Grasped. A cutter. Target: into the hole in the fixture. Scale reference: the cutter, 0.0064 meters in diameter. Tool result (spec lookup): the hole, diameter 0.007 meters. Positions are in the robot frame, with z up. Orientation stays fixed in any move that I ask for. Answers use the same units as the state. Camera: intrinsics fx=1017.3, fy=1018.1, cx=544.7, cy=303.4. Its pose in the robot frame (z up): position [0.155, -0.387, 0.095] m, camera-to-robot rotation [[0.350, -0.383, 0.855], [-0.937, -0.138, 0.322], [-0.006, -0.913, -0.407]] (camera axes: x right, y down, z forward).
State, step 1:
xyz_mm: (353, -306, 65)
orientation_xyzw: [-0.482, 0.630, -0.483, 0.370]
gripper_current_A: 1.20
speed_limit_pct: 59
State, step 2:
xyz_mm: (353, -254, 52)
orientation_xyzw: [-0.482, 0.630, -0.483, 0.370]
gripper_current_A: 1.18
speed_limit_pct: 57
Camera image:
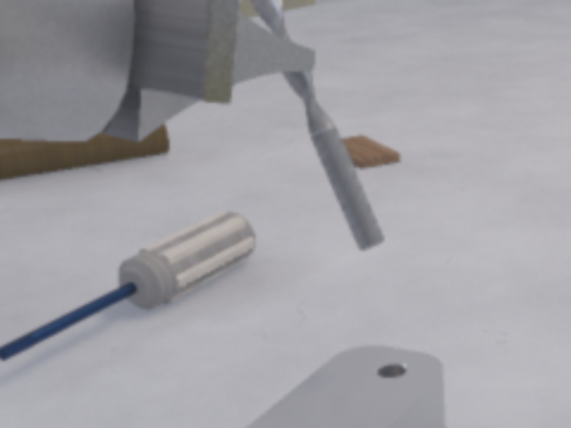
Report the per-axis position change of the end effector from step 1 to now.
(0, 52, -13)
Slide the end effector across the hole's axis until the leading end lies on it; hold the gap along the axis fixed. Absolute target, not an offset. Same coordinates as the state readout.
(348, -259, 52)
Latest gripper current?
1.18 A
